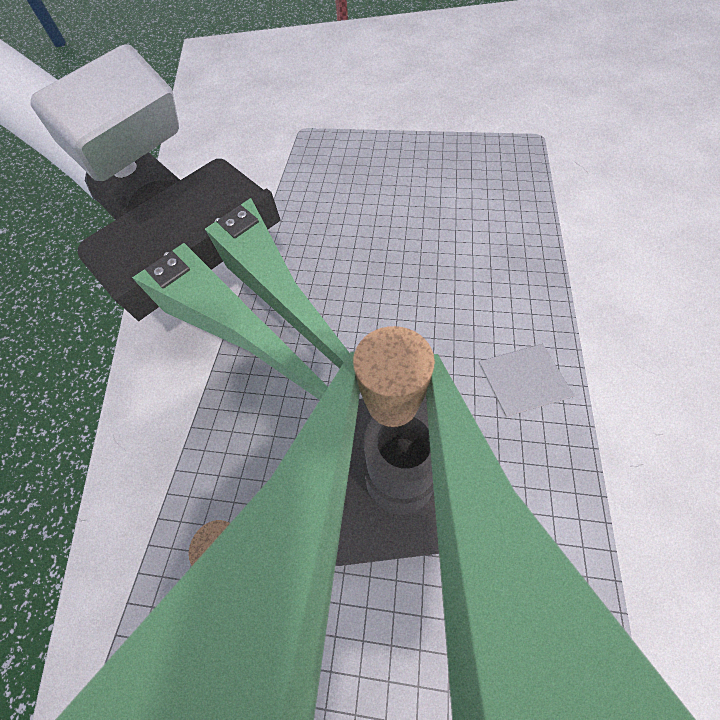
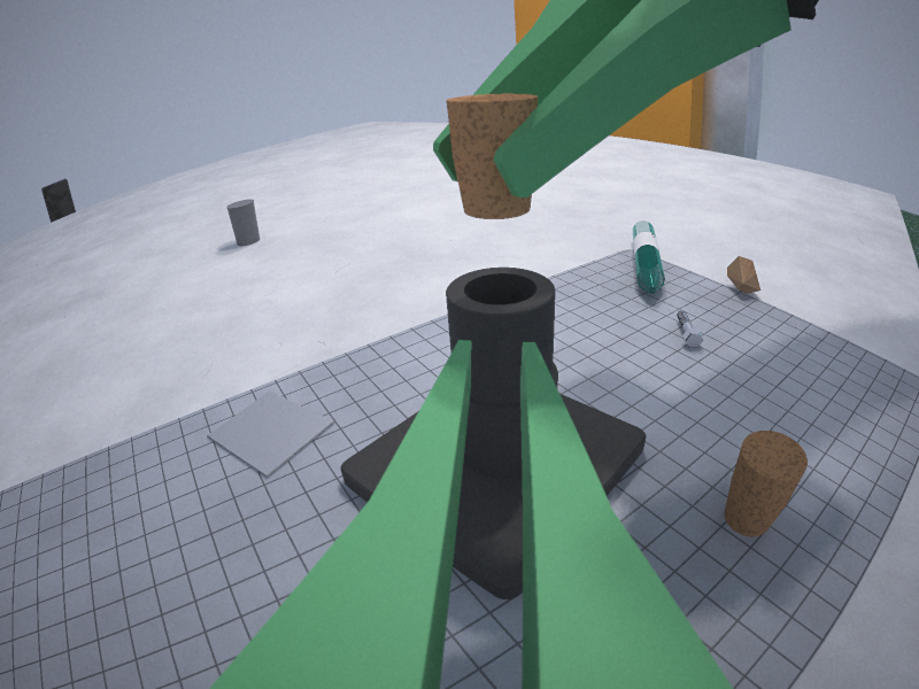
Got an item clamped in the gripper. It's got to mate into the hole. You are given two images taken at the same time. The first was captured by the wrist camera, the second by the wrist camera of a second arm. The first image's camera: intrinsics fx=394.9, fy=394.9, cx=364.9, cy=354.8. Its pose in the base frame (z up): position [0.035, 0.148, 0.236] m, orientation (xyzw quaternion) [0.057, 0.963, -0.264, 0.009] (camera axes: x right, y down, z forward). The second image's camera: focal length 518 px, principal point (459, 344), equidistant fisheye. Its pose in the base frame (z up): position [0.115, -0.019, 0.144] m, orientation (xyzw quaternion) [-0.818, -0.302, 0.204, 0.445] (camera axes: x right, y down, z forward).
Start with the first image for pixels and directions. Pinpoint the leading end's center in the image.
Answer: (392, 402)
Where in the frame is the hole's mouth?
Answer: (404, 441)
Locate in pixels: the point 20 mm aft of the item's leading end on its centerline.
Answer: (393, 377)
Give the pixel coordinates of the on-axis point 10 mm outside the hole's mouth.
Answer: (405, 433)
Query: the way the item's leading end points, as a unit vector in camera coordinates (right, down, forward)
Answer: [0.05, 0.51, 0.86]
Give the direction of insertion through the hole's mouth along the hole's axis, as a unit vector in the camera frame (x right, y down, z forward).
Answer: [0.05, 0.51, 0.86]
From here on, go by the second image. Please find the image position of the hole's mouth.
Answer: (500, 288)
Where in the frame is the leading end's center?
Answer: (497, 209)
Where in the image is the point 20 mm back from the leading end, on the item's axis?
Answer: (493, 139)
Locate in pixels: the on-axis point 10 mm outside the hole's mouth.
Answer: (499, 259)
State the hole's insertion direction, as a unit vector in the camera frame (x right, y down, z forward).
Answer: [0.06, 0.85, 0.52]
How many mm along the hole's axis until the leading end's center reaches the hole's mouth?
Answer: 28.3 mm
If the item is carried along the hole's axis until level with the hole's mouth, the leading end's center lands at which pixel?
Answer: (500, 298)
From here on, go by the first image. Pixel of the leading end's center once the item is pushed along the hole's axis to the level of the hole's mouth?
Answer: (391, 429)
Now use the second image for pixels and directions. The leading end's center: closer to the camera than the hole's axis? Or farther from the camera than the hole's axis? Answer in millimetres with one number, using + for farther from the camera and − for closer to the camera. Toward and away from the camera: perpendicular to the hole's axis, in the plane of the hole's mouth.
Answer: -7.4
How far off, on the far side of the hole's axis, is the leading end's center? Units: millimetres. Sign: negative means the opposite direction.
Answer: -7.4
